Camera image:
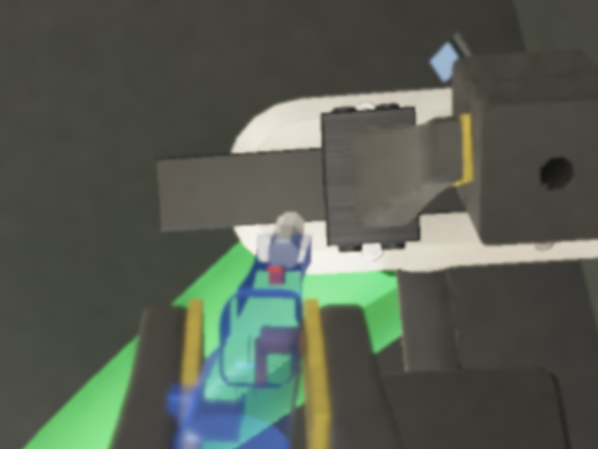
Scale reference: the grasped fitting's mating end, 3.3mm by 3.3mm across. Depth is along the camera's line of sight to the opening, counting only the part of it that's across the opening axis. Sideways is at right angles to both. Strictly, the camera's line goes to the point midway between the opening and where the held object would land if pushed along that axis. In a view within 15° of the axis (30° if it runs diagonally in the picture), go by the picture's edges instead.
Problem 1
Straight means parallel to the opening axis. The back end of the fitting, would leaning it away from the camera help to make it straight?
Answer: Yes
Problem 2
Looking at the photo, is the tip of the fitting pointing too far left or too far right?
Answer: It's pointing too far right.
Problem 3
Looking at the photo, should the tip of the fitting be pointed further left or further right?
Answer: It should be pointed further left.
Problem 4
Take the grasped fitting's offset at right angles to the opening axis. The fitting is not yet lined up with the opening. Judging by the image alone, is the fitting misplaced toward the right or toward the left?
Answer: Toward the left
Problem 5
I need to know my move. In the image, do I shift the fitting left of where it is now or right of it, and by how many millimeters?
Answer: Right of it, 31 mm
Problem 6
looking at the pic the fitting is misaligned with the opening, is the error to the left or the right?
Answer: to the left
